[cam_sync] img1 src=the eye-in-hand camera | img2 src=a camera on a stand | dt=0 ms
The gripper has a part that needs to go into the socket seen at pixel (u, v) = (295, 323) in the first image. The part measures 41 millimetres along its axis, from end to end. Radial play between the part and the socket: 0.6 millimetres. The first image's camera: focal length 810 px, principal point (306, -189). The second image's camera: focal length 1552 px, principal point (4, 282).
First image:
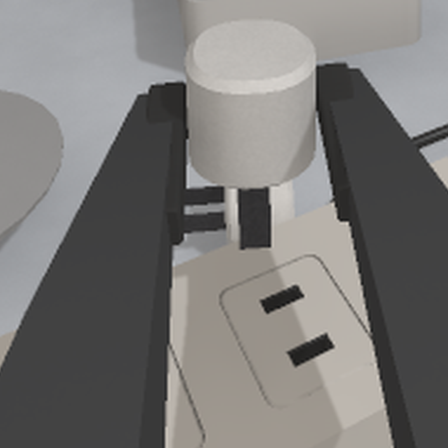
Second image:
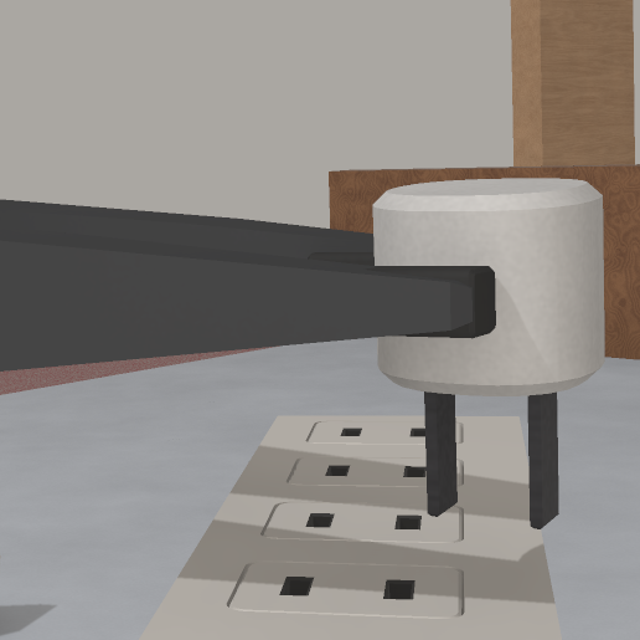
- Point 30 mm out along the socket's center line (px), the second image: (340, 352)
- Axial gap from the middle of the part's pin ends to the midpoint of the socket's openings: 9.3 mm
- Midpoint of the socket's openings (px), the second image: (347, 587)
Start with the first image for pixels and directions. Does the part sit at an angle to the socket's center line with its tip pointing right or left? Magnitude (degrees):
Left, 2°
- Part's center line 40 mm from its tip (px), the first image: (250, 51)
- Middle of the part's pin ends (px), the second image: (492, 516)
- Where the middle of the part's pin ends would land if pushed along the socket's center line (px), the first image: (255, 260)
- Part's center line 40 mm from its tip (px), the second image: (485, 192)
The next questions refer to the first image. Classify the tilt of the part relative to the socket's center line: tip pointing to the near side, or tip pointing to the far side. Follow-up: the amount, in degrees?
Near side, 1°
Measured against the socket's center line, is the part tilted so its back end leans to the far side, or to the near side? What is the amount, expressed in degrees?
Far side, 1°
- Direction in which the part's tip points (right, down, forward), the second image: [0.06, 0.99, 0.13]
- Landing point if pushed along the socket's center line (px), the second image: (494, 590)
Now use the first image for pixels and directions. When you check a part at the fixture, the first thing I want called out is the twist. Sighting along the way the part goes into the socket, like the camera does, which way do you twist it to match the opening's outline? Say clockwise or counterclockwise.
counterclockwise
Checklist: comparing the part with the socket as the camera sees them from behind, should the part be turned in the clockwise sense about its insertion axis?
No
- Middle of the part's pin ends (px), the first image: (253, 223)
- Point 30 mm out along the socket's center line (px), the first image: (289, 192)
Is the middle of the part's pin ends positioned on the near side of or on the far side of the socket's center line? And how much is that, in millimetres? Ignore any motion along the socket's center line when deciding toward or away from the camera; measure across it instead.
Far side, 16.2 mm
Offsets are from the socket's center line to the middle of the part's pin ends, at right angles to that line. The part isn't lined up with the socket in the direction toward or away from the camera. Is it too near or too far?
Too far
